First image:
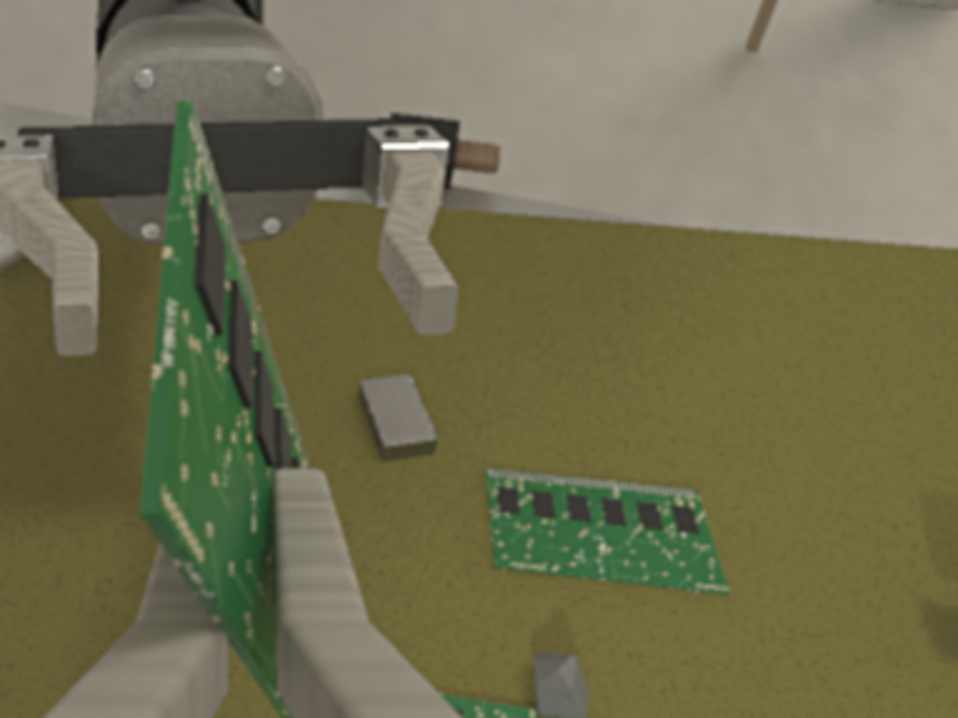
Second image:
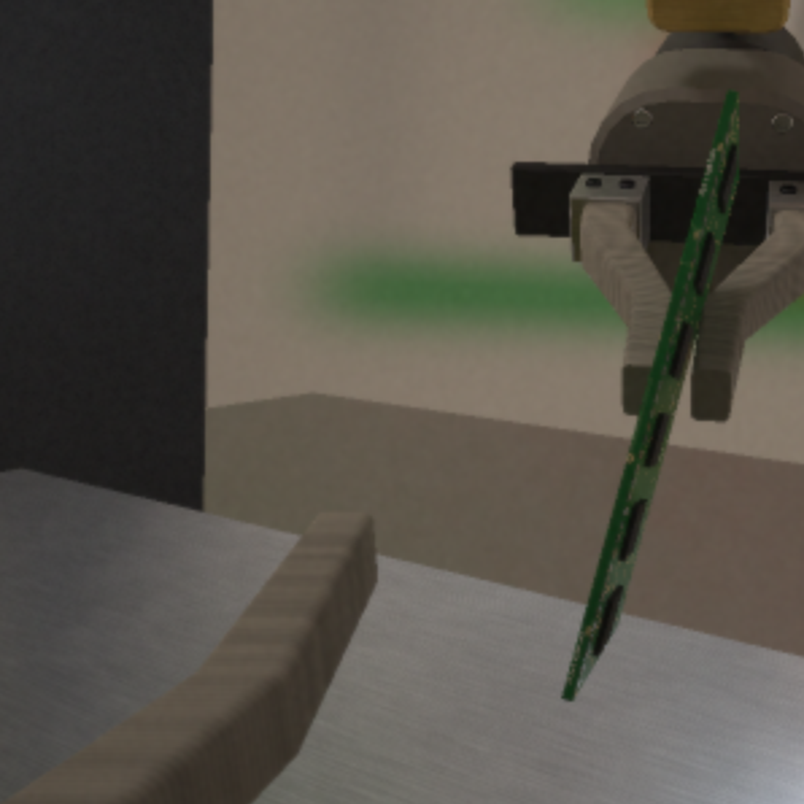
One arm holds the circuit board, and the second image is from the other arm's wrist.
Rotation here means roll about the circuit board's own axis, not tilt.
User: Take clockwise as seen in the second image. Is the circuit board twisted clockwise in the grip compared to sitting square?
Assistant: yes

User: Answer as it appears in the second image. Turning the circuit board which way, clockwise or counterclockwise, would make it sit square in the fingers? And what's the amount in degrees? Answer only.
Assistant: counterclockwise, 12°

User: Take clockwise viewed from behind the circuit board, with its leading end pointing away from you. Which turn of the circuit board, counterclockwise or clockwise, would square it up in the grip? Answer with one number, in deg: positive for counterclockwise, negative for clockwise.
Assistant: -12

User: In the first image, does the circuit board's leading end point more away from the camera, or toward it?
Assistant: away
